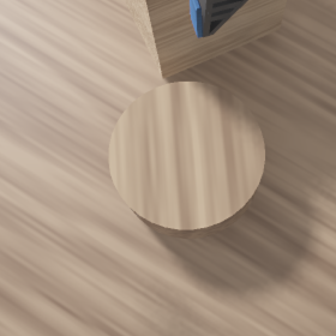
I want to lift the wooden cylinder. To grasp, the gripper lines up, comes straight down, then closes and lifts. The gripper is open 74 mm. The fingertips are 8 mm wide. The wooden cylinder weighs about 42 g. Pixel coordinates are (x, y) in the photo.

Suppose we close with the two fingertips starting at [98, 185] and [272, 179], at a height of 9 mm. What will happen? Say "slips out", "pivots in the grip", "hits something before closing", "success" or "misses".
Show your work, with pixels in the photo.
Way in: clear.
The fingers overlap it by 13 mm from their tips.
Width at the pads: 61 mm
Once gripped, the pads press on it about 10° from head-on.
Weight: about 42 g
Center of mass: [188, 161], 8 mm horizontally from the middle of where it's gripped
The pads can hold that.
Answer: success
